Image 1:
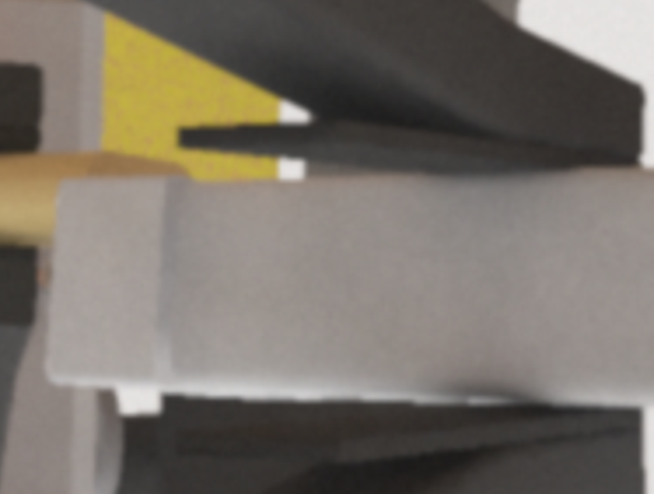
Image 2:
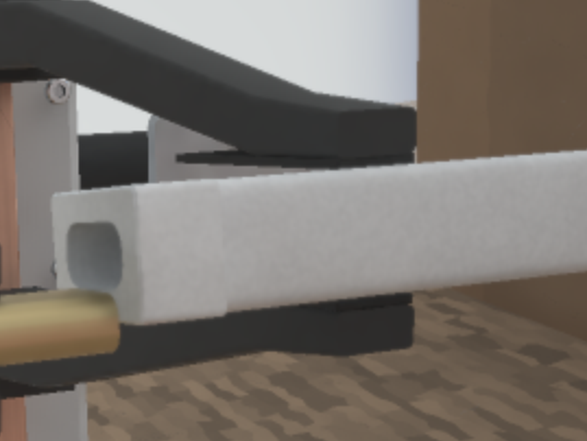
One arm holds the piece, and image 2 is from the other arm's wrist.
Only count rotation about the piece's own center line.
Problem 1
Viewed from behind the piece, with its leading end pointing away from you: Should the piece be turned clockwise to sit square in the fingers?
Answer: no
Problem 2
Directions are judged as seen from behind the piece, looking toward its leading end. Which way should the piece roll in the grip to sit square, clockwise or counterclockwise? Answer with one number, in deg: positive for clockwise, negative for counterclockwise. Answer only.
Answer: -5
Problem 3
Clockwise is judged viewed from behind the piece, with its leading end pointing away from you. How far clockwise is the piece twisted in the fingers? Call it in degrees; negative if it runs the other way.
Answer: +5
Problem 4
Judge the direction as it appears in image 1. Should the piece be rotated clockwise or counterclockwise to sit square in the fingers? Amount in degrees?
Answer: counterclockwise, 5°
